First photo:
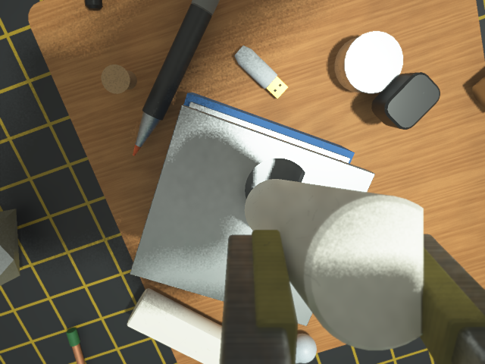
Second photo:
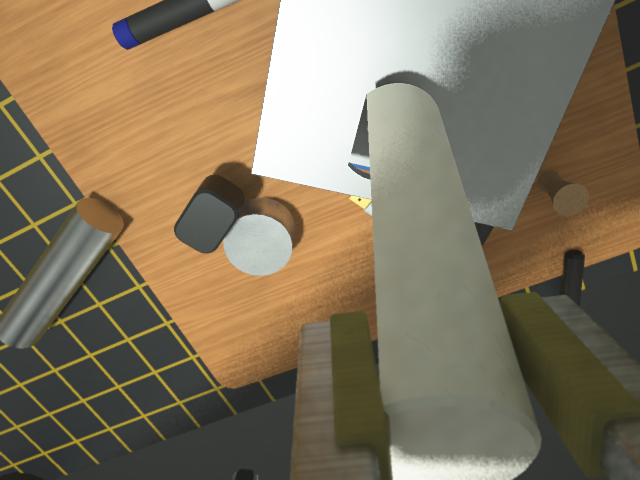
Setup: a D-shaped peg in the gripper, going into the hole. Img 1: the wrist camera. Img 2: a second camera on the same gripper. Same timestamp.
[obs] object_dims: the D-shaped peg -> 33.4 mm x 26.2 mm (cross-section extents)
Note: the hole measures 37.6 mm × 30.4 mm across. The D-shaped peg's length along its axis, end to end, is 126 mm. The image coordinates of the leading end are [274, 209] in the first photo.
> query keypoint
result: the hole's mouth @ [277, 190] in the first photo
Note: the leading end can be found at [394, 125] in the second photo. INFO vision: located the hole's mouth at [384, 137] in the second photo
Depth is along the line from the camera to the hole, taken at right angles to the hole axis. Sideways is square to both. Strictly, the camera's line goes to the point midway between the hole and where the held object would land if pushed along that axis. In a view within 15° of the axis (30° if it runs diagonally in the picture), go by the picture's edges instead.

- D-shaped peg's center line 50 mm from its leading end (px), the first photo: [296, 222]
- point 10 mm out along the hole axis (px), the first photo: [279, 194]
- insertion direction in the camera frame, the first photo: [-0.03, -0.25, 0.97]
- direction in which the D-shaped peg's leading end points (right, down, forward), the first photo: [-0.09, -0.04, 0.99]
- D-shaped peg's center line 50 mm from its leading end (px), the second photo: [405, 202]
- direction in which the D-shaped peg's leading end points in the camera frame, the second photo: [0.05, -0.63, 0.77]
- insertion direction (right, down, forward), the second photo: [0.02, -0.45, 0.89]
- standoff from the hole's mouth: 12.5 mm
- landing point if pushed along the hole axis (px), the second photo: [391, 118]
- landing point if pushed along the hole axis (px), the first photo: [272, 202]
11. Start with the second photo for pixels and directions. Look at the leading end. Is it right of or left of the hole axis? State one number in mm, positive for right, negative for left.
5.2
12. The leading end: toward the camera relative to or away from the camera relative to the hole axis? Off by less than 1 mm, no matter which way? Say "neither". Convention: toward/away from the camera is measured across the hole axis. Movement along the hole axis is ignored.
toward
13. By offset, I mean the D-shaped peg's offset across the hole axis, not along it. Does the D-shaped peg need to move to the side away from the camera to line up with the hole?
Yes
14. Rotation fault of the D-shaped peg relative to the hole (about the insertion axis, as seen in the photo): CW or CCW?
CCW
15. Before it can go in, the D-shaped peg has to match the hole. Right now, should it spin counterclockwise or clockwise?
clockwise
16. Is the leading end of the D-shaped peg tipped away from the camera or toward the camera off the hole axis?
toward
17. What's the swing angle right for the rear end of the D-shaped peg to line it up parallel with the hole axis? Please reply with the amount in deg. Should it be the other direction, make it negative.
8
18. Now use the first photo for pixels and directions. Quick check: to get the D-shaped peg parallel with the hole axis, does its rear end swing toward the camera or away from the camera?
away
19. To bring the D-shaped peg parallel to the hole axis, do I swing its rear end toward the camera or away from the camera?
away
